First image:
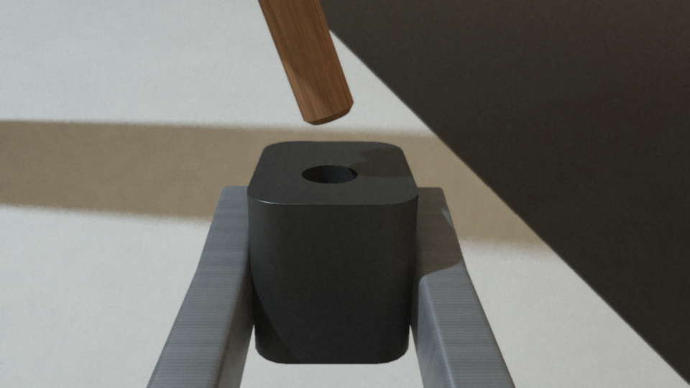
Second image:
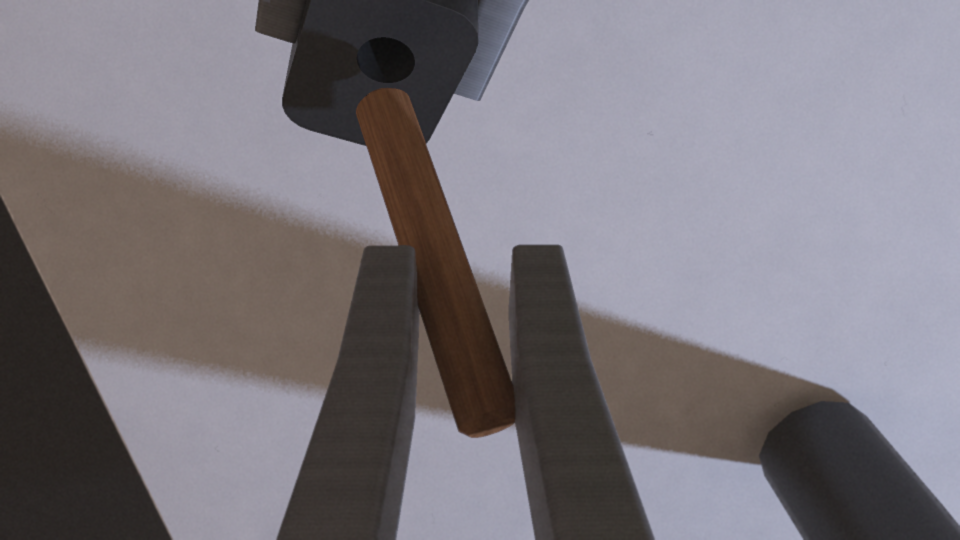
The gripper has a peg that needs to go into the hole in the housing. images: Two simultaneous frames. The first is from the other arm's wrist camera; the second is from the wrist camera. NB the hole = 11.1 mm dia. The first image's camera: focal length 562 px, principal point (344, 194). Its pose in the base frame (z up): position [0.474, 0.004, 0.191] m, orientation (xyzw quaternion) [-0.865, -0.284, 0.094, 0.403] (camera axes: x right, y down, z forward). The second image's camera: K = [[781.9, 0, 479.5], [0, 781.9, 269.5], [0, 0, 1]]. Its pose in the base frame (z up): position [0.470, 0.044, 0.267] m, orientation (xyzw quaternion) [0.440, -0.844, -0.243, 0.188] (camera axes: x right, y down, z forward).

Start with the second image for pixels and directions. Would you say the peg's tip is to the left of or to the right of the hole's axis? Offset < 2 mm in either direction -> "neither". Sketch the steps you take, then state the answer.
Leading end at (381, 101), hole at (385, 60)
Gap along the axis ≈ 11.3 mm
Pushed straight in, it lands at (384, 60)
Its miss has a component of 1.1 px to the left
Scale that way ≈ 5.28 px/mm
Offset = 1.1 / 5.28 = 0.2 mm
=> neither

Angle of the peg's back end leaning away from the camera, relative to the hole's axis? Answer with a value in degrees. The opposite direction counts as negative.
+7

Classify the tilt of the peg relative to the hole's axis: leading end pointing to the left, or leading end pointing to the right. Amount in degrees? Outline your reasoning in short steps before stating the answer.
Leading end at (381, 101)
50 mm back along its center line: (465, 347)
If it were straight, that would be at (361, 339)
The difference has a component of 106.9 px to the right
At about 6.59 px/mm, that's 106.9 / 6.59 = 16.2 mm
Its back end leans asin(16.2 / 50) = 19° that way, so its leading end points to the left
=> 19° left

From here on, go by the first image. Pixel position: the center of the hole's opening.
(329, 174)

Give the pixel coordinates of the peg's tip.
(331, 117)

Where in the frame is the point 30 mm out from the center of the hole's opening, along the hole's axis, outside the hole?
(330, 14)

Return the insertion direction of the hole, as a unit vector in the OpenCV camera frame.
[-0.01, 0.93, 0.36]

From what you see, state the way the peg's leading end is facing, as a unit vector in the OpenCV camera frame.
[0.33, 0.89, 0.32]

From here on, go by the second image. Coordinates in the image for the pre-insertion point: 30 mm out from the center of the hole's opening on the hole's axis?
(376, 178)

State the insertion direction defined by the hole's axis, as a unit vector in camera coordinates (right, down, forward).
[-0.01, -0.82, 0.57]

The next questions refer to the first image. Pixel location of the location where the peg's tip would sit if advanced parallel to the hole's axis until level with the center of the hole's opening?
(330, 174)

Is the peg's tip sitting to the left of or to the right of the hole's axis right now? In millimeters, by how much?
0.2 mm right
